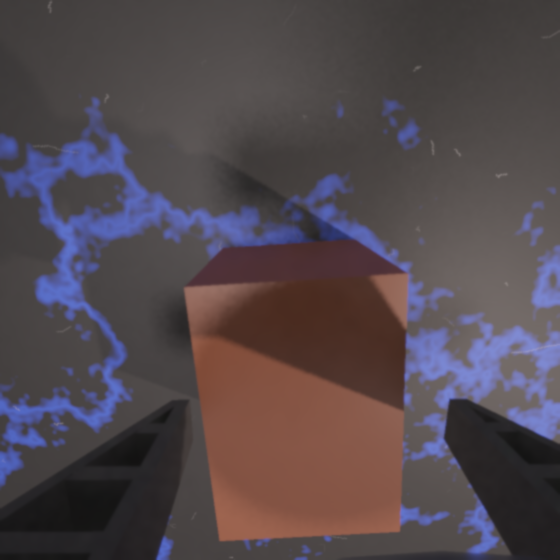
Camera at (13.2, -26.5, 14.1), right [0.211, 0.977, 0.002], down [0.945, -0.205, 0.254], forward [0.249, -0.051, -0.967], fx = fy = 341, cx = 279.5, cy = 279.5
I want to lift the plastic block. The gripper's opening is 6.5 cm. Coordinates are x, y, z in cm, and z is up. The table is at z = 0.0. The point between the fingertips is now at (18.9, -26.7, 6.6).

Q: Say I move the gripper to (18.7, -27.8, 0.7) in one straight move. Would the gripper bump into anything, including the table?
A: Yes

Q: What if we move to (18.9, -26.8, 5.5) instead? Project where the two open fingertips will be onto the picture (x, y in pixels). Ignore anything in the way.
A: (198, 396) and (426, 395)

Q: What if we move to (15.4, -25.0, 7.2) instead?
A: (216, 279) and (526, 277)
